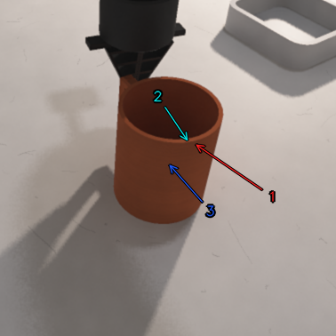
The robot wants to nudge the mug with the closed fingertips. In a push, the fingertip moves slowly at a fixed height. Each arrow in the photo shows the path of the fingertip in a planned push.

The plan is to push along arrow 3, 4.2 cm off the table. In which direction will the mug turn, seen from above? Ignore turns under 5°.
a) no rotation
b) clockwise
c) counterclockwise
a
